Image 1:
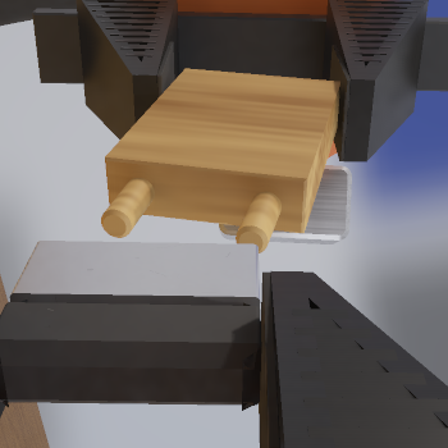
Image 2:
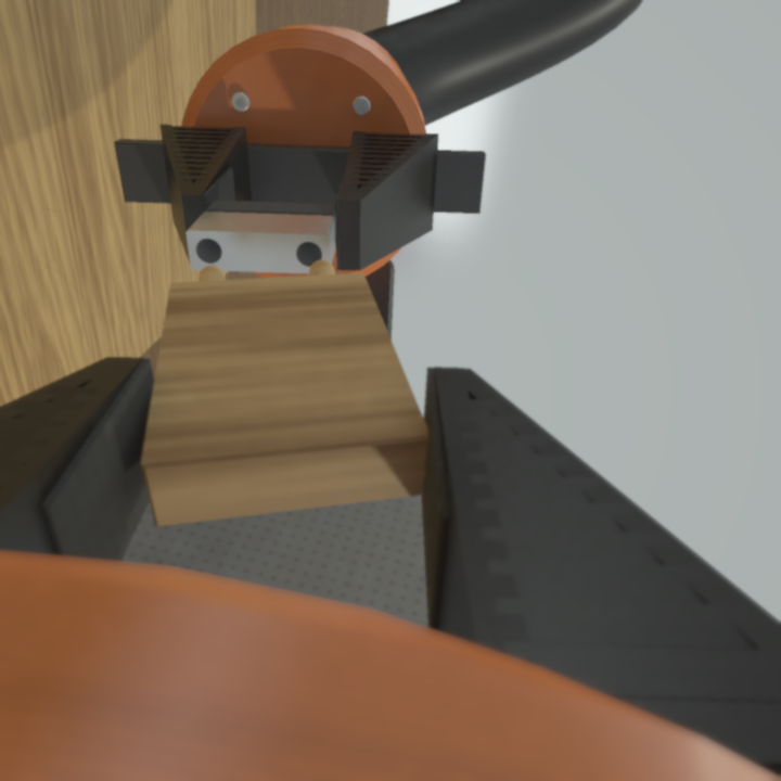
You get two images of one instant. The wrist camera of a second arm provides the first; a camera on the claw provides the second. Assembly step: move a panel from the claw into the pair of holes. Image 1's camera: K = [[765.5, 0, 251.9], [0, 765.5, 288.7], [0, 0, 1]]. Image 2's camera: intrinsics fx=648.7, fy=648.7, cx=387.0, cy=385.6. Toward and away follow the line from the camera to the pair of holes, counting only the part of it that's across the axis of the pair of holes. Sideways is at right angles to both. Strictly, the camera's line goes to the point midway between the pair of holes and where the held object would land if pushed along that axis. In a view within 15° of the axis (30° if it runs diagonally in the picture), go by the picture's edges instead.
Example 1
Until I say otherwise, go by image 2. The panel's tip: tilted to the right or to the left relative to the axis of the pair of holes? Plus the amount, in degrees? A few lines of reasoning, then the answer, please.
Tip at (267, 272)
50 mm back along its center line: (288, 440)
If it were straight, that would be at (197, 425)
The difference has a component of 88.7 px to the right
At about 8.33 px/mm, that's 88.7 / 8.33 = 10.6 mm
Its rear end leans asin(10.6 / 50) = 12° that way, so its tip points to the left
So: 12° left
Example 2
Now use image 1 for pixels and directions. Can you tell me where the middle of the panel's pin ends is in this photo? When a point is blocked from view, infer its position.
(181, 233)
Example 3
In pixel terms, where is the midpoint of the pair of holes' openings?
(149, 270)
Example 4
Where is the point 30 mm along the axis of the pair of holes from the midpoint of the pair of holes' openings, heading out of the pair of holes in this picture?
(169, 180)
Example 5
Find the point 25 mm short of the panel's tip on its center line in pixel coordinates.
(223, 162)
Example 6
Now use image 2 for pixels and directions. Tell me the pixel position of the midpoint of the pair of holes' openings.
(259, 252)
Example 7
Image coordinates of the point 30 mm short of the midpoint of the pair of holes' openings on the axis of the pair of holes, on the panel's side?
(225, 316)
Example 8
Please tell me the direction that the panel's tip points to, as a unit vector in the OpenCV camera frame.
[-0.20, -0.55, 0.81]
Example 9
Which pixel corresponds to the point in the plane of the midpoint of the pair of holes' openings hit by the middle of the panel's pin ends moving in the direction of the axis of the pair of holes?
(276, 253)
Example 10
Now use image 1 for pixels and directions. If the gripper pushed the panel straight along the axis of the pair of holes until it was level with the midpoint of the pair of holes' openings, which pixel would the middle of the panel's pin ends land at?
(175, 270)
